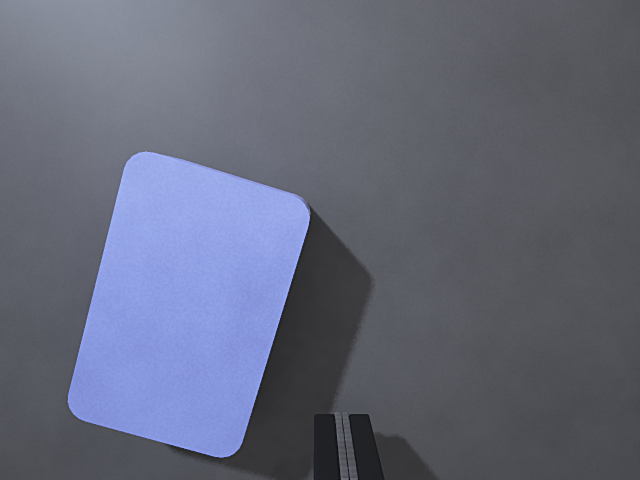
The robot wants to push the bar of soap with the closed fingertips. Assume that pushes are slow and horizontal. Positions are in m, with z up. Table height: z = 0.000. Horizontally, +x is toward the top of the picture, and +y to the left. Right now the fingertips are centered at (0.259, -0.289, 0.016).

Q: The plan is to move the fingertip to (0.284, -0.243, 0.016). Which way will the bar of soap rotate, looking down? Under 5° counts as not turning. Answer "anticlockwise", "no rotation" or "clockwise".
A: clockwise

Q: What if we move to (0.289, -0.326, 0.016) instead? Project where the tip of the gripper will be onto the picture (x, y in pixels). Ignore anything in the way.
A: (449, 355)
